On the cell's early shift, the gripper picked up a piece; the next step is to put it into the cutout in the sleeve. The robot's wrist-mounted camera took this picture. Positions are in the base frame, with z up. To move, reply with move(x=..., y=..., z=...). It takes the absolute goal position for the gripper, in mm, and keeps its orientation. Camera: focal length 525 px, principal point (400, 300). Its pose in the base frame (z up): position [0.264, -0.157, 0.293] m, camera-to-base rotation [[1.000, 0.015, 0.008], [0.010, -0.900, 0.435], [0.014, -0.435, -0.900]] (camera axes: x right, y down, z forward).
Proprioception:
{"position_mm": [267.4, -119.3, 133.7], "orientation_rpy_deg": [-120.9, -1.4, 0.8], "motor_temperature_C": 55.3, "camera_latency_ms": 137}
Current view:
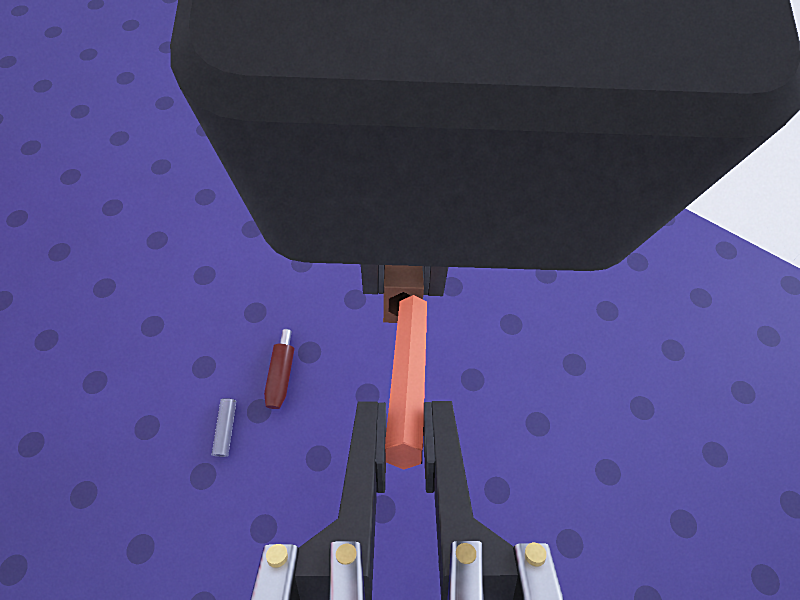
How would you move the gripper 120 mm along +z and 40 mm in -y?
move(x=267.4, y=-159.3, z=253.7)
